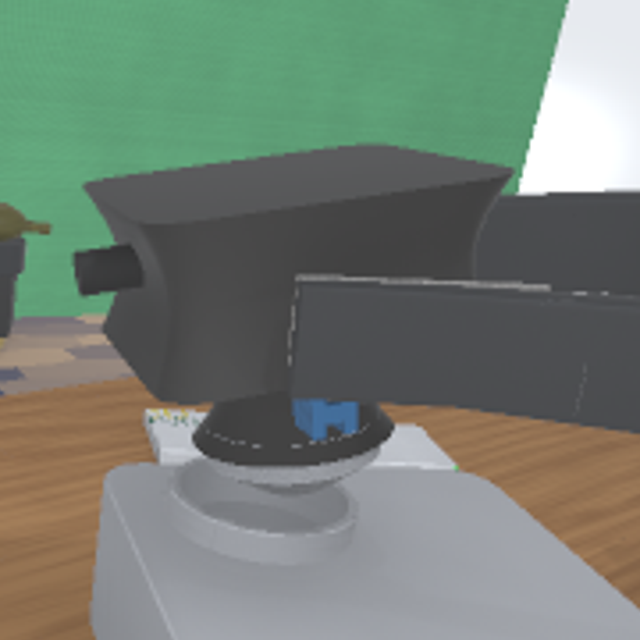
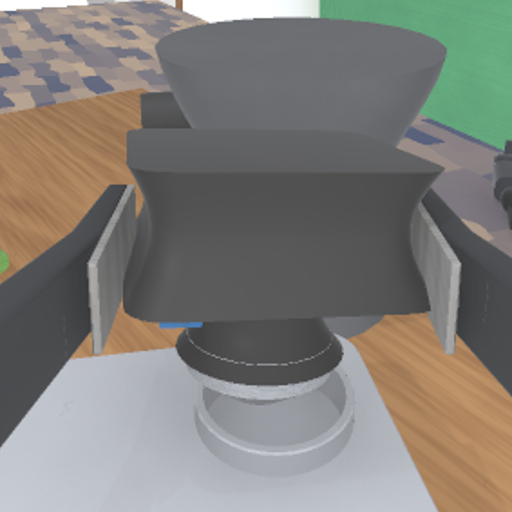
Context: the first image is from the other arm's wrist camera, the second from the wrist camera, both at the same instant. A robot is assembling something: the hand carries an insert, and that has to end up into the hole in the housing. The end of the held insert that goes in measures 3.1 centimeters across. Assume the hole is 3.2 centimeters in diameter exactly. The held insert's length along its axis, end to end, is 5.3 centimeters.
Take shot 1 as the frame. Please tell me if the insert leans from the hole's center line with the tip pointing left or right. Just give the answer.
Right
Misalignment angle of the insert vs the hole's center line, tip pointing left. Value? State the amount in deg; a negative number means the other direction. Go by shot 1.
-13
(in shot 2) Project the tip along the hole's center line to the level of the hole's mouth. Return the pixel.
[257, 404]
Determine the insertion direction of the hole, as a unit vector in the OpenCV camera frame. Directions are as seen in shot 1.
[-0.13, 0.87, 0.47]
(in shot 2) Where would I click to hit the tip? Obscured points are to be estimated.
[257, 388]
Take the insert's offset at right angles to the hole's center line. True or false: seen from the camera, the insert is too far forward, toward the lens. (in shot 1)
True
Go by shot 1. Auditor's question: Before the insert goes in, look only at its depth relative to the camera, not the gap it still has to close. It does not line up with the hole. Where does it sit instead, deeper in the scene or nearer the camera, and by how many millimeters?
Nearer the camera, 3 mm
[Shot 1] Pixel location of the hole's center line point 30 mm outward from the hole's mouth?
[292, 334]
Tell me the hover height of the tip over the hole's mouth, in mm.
4 mm
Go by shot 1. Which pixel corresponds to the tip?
[294, 480]
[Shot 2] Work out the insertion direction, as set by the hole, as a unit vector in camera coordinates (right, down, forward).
[0.00, 0.96, 0.29]
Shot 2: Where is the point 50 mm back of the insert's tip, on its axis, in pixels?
[266, 159]
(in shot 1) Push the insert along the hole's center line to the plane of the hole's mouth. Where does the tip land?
[290, 501]
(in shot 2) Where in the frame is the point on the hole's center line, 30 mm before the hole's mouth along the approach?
[275, 272]
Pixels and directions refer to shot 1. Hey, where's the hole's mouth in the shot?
[263, 491]
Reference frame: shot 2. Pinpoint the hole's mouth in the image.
[274, 390]
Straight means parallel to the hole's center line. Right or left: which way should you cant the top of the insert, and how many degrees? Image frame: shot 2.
Left, 2 degrees
